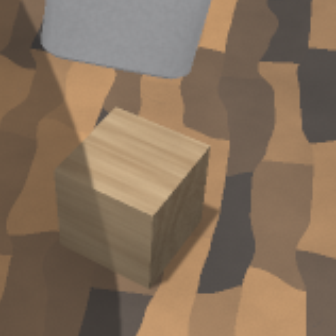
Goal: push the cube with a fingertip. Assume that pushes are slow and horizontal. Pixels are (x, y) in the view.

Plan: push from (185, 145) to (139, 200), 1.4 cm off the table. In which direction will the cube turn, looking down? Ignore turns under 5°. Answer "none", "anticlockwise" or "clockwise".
none
